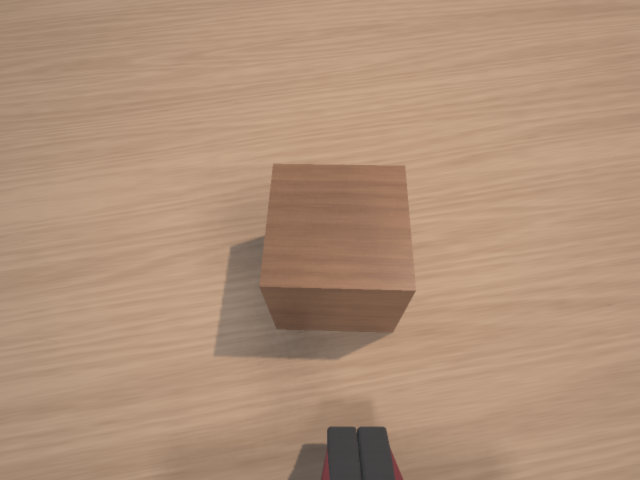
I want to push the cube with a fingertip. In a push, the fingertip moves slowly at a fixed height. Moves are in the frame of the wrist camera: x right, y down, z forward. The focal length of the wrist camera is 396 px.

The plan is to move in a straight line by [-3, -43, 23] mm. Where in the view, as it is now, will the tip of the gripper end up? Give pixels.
[343, 301]

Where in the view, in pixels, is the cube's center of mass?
[336, 253]

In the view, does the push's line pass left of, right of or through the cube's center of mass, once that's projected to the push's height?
Through it

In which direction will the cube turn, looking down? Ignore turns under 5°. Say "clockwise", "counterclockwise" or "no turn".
no turn

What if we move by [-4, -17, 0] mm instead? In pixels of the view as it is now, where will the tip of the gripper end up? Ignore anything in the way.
[345, 389]

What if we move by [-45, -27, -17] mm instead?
[209, 375]

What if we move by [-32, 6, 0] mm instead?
[261, 457]
